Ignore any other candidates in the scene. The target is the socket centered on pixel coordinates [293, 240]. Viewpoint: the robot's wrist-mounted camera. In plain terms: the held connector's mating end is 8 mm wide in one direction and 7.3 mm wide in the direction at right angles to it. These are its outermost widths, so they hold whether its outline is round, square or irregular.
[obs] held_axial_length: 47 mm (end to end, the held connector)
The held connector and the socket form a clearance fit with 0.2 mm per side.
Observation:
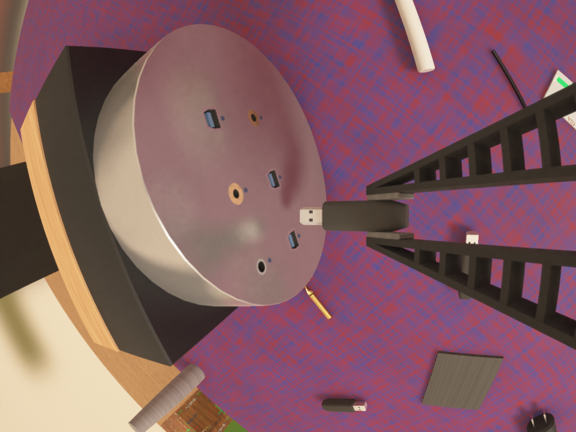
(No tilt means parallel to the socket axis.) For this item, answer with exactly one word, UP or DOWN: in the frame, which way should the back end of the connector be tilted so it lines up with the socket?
UP
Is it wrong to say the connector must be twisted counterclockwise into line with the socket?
No
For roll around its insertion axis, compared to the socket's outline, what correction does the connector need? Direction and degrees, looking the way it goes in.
Counterclockwise 17.1°
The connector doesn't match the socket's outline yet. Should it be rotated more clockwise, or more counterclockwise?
It should be rotated more counterclockwise.
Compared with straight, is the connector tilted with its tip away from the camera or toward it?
It's tilted with its tip away from the camera.
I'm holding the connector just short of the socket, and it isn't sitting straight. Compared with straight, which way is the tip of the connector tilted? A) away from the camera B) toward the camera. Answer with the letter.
A
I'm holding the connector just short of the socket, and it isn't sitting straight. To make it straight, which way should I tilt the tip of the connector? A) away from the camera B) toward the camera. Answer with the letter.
B
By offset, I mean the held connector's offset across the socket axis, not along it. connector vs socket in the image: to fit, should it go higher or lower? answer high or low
low
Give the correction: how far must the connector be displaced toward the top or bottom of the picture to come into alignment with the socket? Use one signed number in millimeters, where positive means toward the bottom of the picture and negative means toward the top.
+11 mm
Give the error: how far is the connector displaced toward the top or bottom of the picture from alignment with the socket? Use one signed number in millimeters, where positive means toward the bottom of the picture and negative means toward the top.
-11 mm
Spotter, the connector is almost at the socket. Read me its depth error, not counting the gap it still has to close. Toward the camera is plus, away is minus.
+8 mm
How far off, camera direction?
8 mm too close to the camera.
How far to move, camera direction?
8 mm away from the camera.
